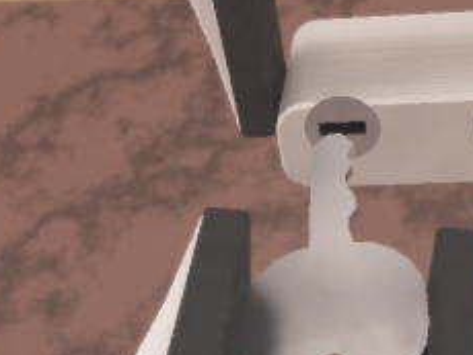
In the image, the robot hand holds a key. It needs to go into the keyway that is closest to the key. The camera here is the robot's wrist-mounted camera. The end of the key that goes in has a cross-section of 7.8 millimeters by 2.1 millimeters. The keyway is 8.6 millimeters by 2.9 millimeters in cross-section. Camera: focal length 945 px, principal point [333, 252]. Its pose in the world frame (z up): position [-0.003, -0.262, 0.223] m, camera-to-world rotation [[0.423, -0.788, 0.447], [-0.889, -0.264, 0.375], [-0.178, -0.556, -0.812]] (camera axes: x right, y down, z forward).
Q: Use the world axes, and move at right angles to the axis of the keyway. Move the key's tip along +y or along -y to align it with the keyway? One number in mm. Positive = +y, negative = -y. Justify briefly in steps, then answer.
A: Move right ≈ 1.2 mm, along [0.34, -0.91, -0.24]
Move to the far side ≈ 2.7 mm, along [-0.32, 0.13, -0.94]
y: 1.2 × -0.91 + 2.7 × 0.13 = -0.7 mm
=> -0.7

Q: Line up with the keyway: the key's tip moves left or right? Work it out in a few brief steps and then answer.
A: Tip at [334, 138], keyway at [342, 128]
Gap along the axis ≈ 7.1 mm
Pushed straight in, it lands at [337, 115]
Its miss has a component of 6.4 px left
Scale that way ≈ 5.55 px/mm
Offset = 6.4 / 5.55 = 1.2 mm
=> Right

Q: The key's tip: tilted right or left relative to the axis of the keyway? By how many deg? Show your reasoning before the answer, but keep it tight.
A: Tip at [334, 138]
30 mm back along its center line: [334, 275]
If it were straight, that would be at [322, 253]
The difference has a component of 14.7 px right
At about 6.57 px/mm, that's 14.7 / 6.57 = 2.2 mm
Its rear end leans asin(2.2 / 30) = 4° that way, so its tip points left
=> 4° left

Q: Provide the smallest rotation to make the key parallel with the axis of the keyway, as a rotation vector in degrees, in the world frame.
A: [-4, 9, -2]

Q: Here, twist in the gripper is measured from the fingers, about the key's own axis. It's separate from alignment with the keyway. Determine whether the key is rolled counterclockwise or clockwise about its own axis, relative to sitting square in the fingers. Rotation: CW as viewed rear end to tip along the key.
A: Counterclockwise

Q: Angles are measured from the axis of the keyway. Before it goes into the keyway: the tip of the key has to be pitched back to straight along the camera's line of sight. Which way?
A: Away from the lens

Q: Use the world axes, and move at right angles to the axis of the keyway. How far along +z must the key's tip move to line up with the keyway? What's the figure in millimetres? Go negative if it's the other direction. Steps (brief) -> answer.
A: Move right ≈ 1.2 mm, along [0.34, -0.91, -0.24]
Move to the far side ≈ 2.7 mm, along [-0.32, 0.13, -0.94]
z: 1.2 × -0.24 + 2.7 × -0.94 = -2.8 mm
=> -2.8

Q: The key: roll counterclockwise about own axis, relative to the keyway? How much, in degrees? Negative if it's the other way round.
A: +4

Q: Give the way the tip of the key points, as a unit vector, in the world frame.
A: [0.90, 0.44, -0.07]

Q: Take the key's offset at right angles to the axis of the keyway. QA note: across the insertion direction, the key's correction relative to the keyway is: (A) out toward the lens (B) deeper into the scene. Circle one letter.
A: B

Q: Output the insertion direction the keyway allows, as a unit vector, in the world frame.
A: [0.88, 0.40, -0.24]
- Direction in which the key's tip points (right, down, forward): [0.00, -0.78, 0.62]
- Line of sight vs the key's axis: 45°
